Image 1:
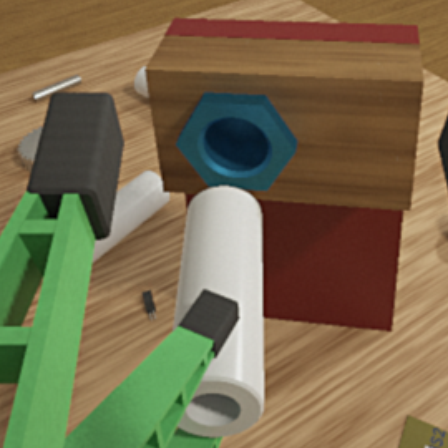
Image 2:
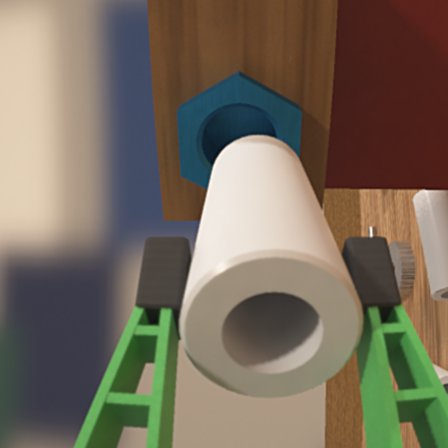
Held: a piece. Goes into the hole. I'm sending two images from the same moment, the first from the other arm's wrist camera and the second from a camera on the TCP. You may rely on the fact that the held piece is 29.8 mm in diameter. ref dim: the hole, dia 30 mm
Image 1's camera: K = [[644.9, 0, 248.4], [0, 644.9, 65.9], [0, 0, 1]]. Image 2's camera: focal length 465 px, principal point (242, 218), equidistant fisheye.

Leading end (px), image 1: (224, 215)
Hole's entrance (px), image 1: (234, 148)
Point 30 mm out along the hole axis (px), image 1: (221, 193)
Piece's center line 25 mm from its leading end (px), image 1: (221, 262)
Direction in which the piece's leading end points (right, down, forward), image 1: [0.01, -0.50, 0.86]
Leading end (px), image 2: (257, 180)
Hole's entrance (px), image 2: (239, 144)
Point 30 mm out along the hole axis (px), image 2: (238, 178)
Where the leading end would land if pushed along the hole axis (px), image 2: (255, 139)
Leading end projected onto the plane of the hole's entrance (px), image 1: (239, 159)
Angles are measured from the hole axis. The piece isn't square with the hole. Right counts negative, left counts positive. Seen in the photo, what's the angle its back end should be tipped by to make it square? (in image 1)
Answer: 9°
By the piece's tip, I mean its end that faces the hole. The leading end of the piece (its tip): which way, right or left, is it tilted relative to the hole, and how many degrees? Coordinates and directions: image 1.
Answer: Left, 9°
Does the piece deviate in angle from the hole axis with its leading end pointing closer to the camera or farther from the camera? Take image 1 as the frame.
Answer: Farther
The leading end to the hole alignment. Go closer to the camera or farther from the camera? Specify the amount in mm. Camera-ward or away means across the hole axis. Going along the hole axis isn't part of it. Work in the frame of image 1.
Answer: 5 mm closer
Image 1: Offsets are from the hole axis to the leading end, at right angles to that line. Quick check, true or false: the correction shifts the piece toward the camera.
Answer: True
